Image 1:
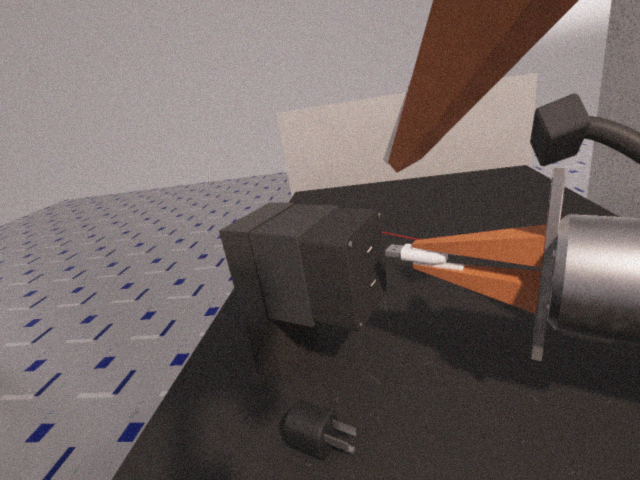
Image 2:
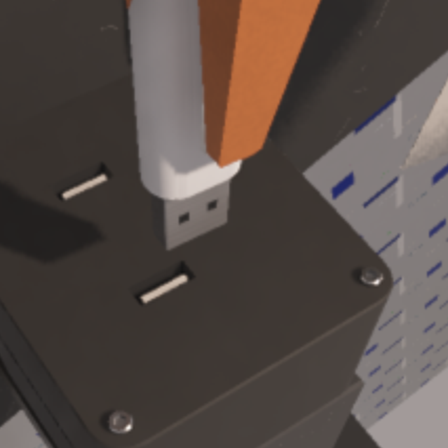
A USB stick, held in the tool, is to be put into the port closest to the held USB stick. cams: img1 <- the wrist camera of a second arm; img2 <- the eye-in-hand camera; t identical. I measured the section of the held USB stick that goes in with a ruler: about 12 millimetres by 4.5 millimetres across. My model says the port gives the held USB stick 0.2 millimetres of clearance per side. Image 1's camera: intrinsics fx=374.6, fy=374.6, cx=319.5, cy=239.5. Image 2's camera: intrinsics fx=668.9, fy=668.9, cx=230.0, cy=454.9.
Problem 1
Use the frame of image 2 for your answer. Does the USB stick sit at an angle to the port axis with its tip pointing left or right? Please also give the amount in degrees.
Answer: Left, 0.7°

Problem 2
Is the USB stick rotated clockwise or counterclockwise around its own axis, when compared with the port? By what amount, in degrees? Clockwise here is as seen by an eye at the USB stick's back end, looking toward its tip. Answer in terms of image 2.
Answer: Clockwise, 1.2°

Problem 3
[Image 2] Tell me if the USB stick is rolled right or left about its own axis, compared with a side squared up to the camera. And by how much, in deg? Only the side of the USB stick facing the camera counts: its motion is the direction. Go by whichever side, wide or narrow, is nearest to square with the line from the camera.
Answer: Right, 33.1°

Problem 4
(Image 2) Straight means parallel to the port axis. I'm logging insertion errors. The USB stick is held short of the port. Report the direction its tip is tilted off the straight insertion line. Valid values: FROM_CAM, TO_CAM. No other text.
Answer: TO_CAM

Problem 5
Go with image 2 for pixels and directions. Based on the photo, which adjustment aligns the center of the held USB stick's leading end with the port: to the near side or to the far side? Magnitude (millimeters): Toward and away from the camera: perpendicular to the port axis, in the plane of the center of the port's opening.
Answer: Far side, 1.1 mm

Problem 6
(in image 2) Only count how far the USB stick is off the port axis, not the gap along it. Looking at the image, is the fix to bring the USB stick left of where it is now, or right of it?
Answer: The fix is to bring it left.
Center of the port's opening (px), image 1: (370, 250)
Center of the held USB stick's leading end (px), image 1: (388, 250)
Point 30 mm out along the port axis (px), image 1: (408, 253)
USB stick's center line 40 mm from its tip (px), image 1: (443, 256)
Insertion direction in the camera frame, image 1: [-0.87, -0.06, 0.49]
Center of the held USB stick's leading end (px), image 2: (190, 228)
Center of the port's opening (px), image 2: (162, 282)
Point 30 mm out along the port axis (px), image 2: (153, 156)
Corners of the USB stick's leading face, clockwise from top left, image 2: (152, 233), (212, 206), (227, 223), (166, 251)
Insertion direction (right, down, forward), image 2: [-0.05, 0.38, 0.92]
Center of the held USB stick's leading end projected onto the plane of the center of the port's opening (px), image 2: (190, 286)
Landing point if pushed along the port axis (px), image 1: (368, 248)

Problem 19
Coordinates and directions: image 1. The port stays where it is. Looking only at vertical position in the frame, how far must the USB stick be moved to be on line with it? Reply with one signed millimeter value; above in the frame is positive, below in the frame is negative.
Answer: -1.6 mm
